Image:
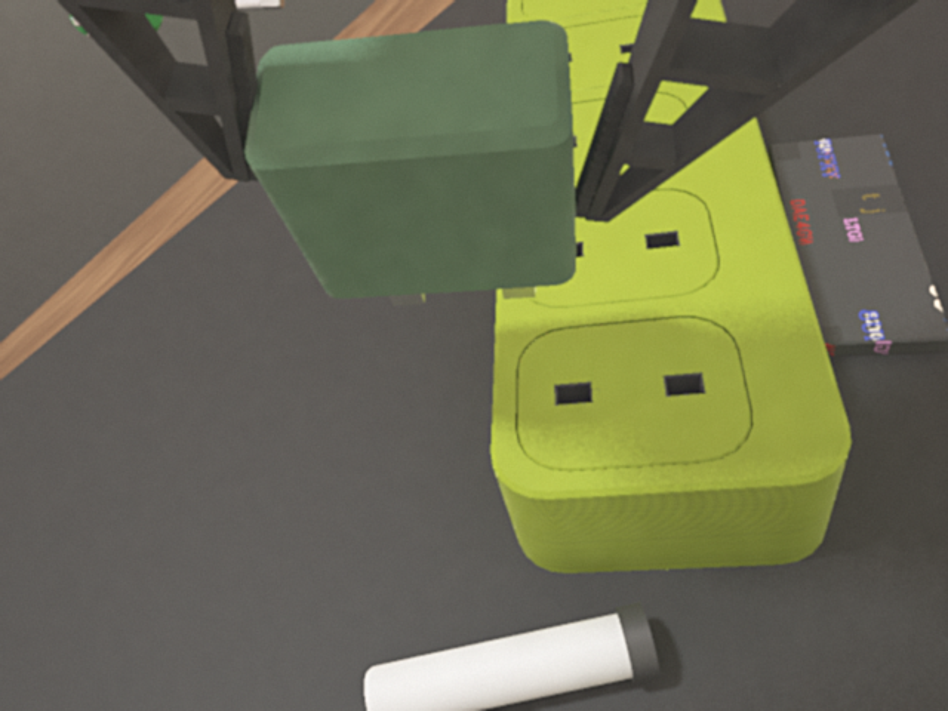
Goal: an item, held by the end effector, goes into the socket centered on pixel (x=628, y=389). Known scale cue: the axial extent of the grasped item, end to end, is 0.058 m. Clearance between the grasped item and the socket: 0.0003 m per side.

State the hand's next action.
Swing the item's tail end 2° to the left and 15° further from the camera, pivoting on its bottom. Move the item 28.3 mm to the right and 16.0 mm nearer to the camera. Then slide it straight in.
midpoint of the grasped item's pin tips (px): (464, 293)
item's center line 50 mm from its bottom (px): (416, 123)
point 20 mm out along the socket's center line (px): (622, 323)
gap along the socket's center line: 19.9 mm
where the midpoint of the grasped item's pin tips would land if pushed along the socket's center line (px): (483, 356)
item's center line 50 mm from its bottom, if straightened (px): (396, 68)
